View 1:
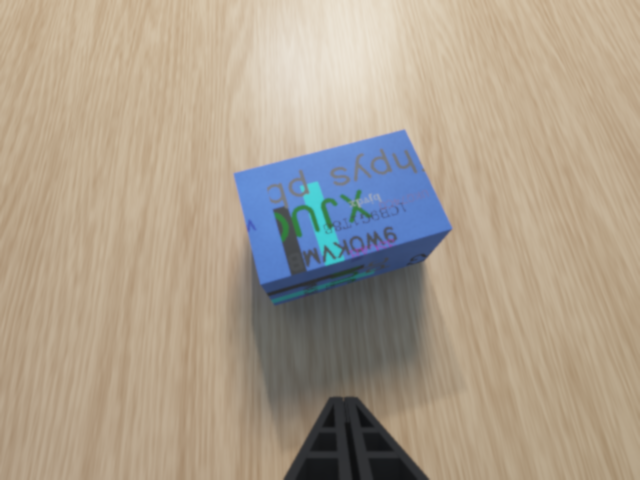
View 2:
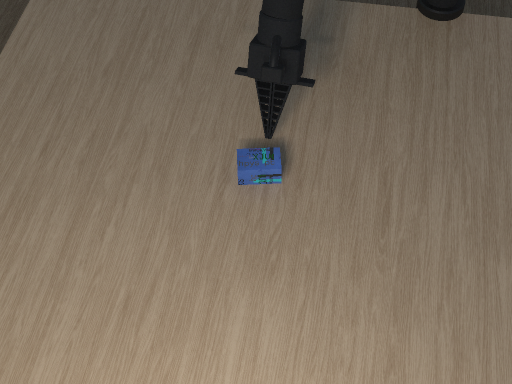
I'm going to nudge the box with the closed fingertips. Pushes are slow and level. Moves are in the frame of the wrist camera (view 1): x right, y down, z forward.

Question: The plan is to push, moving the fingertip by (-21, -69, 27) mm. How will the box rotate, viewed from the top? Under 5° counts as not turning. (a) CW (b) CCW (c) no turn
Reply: a
